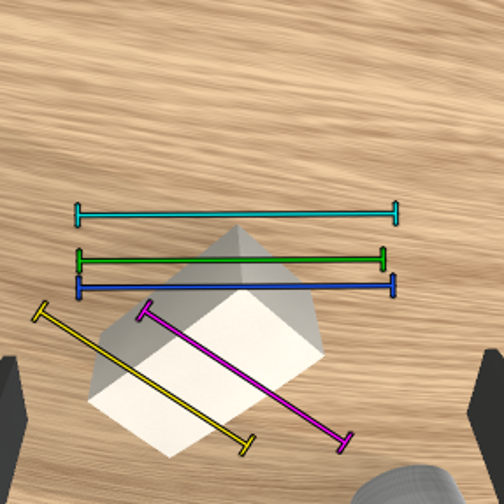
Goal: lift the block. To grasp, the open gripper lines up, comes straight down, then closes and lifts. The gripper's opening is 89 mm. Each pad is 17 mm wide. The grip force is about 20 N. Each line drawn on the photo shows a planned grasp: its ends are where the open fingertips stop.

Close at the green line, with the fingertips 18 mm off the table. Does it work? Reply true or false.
false
